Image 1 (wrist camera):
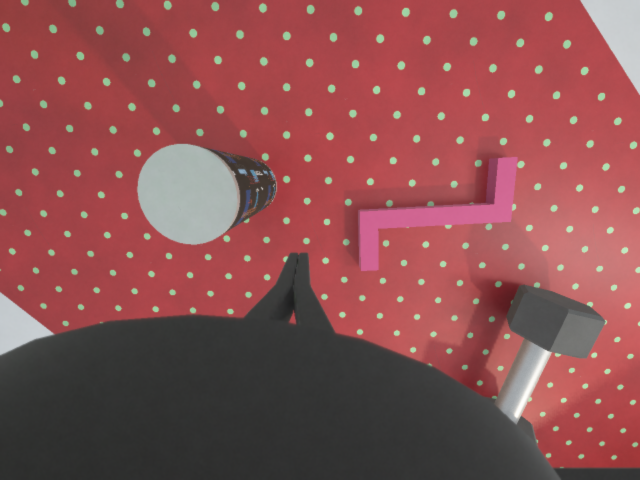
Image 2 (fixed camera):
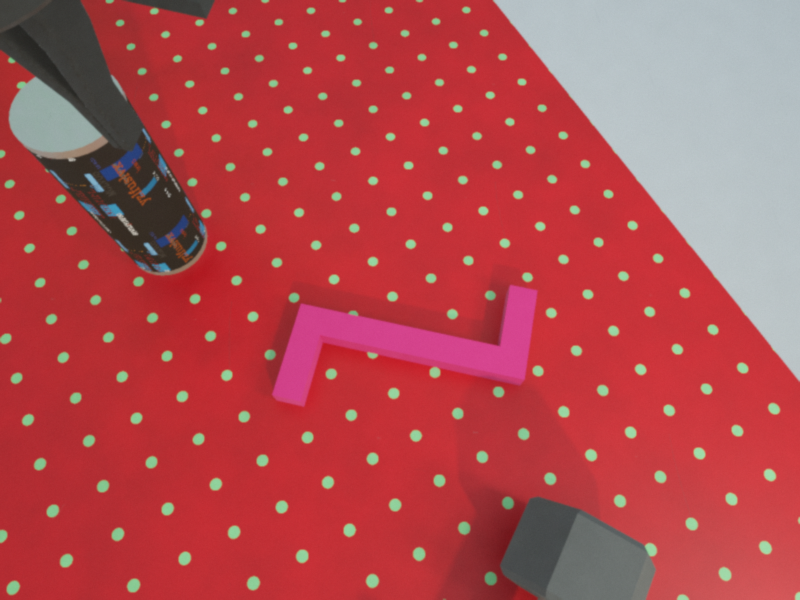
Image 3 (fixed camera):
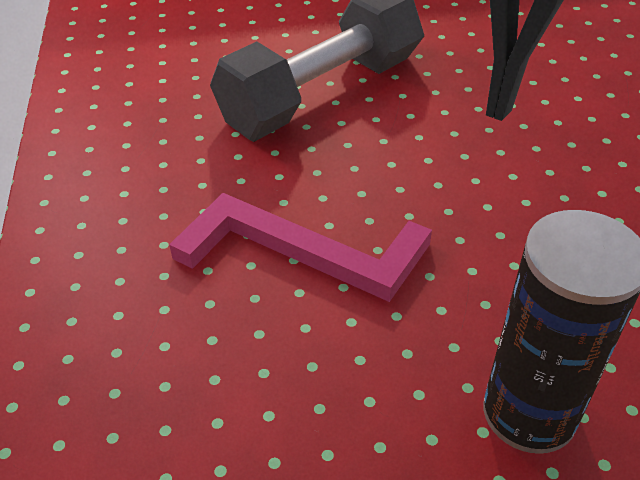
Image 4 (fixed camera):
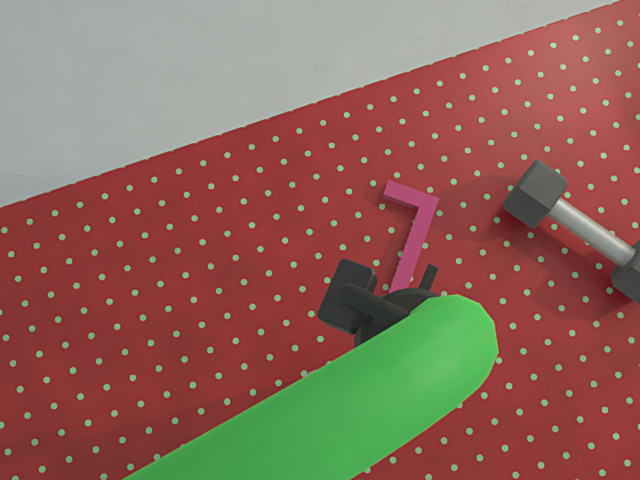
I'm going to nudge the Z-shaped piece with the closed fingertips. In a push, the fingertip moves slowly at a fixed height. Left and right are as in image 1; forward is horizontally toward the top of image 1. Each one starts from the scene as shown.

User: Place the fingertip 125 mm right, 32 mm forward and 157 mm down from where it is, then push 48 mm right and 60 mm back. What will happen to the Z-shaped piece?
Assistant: It slides, and turns clockwise by about 25° (seen from above).

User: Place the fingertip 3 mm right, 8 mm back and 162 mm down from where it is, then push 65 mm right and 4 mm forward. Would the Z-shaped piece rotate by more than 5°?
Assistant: No.

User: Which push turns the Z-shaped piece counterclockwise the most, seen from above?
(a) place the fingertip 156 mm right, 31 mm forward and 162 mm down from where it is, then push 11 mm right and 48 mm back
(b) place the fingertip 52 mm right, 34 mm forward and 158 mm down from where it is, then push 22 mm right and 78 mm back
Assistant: (b)

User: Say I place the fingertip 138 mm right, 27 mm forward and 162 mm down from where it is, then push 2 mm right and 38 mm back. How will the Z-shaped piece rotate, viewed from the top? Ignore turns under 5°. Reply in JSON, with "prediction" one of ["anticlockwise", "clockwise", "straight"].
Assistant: {"prediction": "clockwise"}

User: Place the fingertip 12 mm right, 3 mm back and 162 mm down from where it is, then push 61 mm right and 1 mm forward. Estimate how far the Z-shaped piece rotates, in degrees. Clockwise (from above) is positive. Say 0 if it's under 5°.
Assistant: 0

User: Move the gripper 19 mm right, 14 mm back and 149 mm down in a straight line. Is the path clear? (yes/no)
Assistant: yes

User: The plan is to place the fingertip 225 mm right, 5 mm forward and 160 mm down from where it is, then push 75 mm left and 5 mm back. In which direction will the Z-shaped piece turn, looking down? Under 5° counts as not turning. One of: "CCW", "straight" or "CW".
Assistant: straight

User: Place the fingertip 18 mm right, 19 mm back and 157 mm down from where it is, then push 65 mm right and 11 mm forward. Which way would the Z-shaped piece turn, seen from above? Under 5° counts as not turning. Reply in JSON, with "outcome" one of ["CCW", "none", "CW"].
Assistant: {"outcome": "none"}

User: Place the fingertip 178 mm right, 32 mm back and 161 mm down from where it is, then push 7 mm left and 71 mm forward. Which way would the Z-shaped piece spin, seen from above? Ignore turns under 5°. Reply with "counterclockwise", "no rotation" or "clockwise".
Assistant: counterclockwise

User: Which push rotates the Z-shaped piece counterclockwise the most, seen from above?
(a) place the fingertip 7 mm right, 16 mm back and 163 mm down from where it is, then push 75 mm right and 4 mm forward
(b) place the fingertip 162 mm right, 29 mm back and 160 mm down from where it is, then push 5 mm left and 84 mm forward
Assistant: (b)

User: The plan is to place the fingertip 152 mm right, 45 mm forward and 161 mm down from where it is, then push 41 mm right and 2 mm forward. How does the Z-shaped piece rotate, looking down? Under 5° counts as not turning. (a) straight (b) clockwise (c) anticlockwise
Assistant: b

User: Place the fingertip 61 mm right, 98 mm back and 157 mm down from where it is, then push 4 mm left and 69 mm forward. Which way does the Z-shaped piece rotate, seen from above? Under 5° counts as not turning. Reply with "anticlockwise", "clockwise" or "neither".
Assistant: clockwise

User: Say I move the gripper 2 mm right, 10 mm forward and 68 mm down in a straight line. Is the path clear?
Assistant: Yes
